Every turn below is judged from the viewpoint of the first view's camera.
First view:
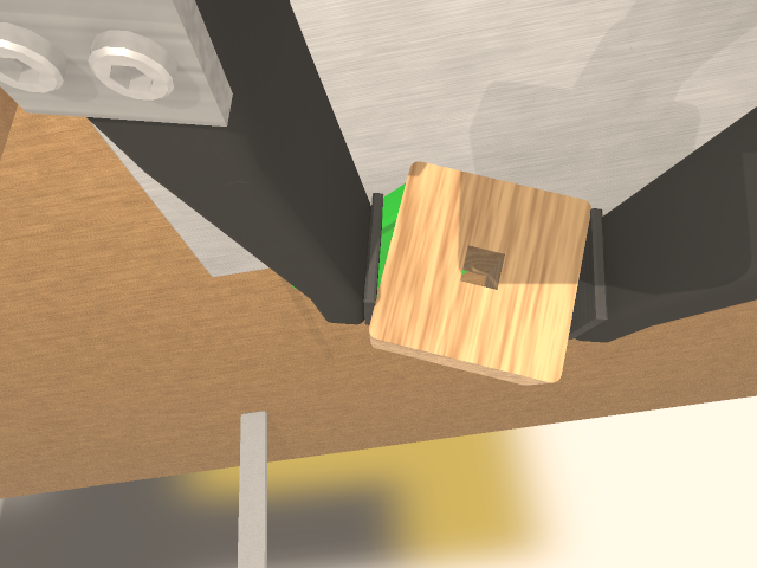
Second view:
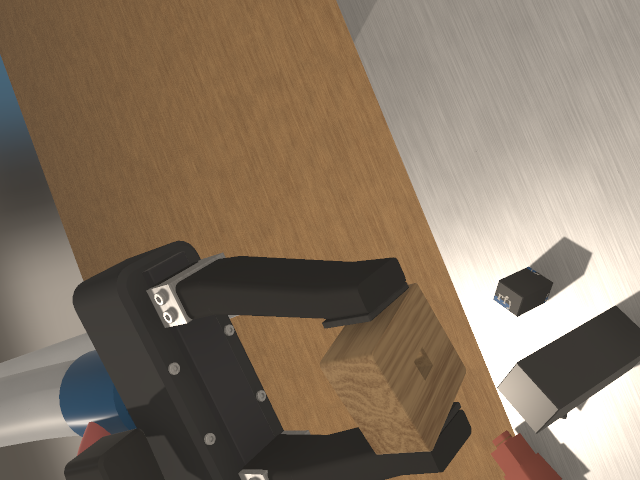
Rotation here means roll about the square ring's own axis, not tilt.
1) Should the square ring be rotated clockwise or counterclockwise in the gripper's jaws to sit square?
counterclockwise
